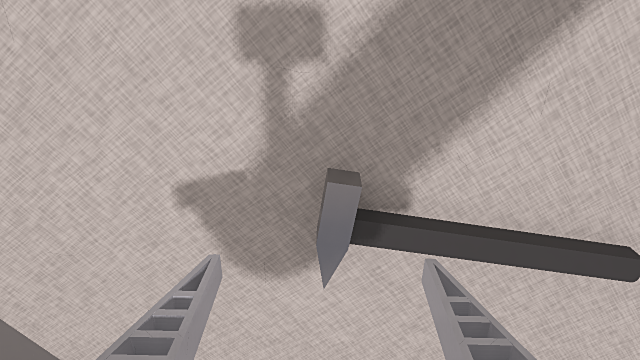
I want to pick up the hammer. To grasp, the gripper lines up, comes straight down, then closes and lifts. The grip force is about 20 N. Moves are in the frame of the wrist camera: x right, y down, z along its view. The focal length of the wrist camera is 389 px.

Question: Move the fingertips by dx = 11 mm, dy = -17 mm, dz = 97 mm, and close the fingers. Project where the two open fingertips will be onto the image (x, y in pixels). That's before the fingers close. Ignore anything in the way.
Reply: [279, 204] and [399, 206]

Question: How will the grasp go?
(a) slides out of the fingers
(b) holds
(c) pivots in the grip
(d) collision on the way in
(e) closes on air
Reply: b

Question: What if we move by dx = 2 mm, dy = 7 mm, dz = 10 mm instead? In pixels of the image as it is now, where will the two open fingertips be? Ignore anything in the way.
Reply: [233, 277] and [422, 281]

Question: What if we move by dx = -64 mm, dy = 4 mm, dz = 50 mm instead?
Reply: [117, 252] and [266, 255]

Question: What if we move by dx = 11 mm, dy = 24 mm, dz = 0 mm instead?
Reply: [250, 330] and [452, 335]

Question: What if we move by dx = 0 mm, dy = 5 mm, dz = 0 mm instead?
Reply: [221, 279] and [423, 283]

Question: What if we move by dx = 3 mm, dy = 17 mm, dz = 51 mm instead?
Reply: [253, 278] and [402, 281]

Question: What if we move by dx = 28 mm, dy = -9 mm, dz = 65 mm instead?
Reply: [304, 222] and [443, 225]

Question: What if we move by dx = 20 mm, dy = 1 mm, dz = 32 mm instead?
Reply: [282, 252] and [447, 256]
